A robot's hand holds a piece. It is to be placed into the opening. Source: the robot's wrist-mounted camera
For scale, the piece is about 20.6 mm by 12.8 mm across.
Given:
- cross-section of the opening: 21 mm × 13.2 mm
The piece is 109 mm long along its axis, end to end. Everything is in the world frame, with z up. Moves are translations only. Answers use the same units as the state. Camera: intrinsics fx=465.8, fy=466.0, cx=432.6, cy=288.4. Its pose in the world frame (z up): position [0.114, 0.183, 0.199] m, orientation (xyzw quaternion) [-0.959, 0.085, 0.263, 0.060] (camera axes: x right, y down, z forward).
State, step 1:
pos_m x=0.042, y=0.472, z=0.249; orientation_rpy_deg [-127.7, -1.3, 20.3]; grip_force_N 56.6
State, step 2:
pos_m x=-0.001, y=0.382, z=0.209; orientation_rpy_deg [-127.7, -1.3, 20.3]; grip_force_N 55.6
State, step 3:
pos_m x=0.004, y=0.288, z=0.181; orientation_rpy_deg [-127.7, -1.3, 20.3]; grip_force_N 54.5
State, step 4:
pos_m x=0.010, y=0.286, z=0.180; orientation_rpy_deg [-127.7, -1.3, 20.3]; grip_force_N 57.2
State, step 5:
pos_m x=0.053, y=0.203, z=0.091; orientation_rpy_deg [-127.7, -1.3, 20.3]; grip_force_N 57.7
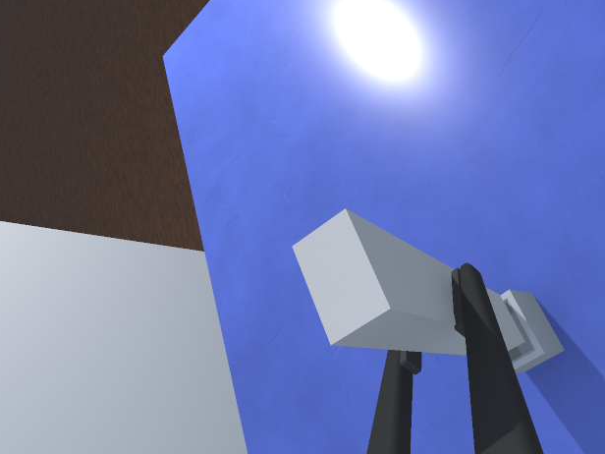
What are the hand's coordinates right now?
x=0.053, y=0.203, z=0.091
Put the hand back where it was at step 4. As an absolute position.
x=0.010, y=0.286, z=0.180
